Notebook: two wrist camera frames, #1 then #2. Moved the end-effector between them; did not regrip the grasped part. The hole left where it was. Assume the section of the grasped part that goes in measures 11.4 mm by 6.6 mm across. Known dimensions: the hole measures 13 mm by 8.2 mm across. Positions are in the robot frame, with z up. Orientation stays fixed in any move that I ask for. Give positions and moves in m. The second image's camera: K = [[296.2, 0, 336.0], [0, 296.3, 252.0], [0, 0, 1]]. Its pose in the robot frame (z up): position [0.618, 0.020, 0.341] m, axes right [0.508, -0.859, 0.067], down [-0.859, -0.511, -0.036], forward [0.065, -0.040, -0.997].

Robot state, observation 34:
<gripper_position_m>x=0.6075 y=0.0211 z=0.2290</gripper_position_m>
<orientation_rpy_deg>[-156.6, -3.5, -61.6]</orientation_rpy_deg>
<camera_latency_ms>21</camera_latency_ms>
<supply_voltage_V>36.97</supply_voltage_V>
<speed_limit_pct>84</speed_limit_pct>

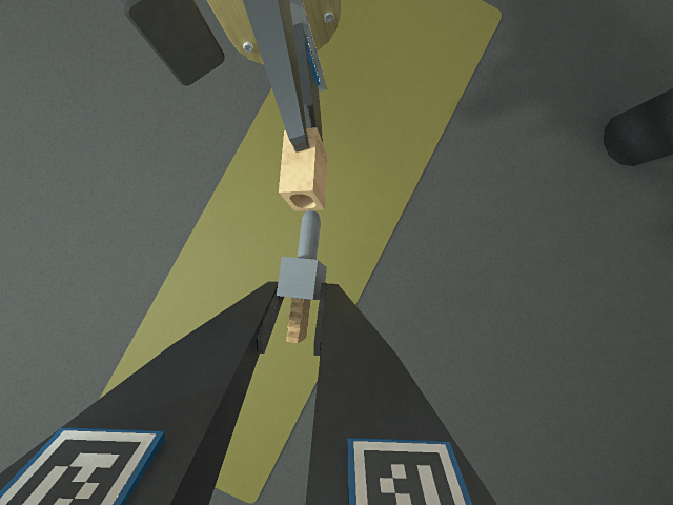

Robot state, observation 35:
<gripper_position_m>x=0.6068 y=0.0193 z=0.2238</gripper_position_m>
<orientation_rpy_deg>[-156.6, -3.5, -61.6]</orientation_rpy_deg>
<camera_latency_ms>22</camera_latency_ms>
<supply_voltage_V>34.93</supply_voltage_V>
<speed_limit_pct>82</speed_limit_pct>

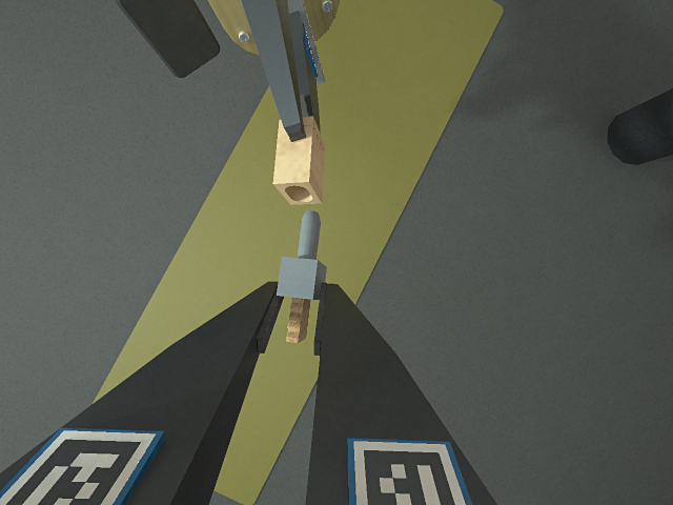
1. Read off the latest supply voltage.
34.93 V
